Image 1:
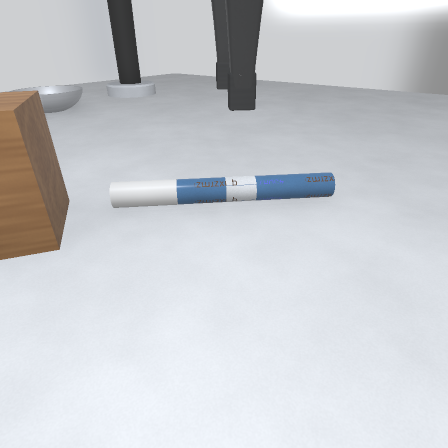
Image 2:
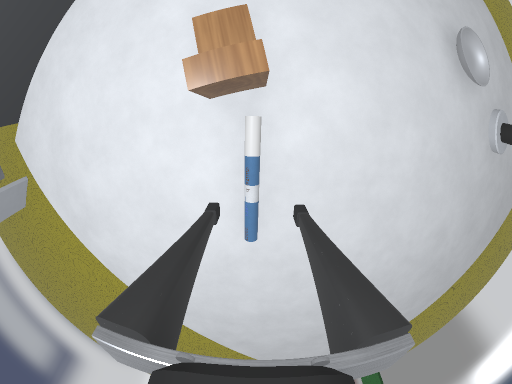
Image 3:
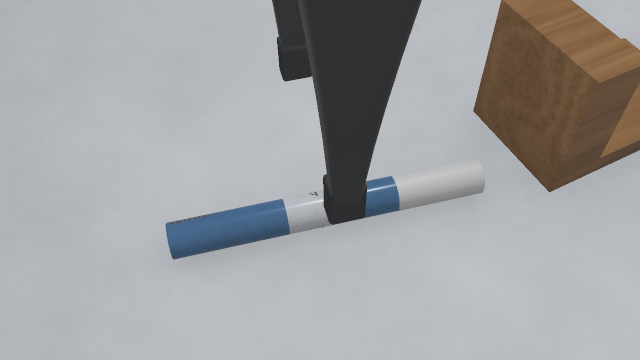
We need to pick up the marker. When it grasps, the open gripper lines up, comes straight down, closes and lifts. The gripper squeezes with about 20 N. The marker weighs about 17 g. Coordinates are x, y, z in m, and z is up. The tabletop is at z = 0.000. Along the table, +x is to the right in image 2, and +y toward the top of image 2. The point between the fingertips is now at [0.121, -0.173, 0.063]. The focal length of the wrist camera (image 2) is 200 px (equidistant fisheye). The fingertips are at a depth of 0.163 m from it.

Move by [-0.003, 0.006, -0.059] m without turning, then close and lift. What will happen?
It's held firmly, and lifts cleanly.
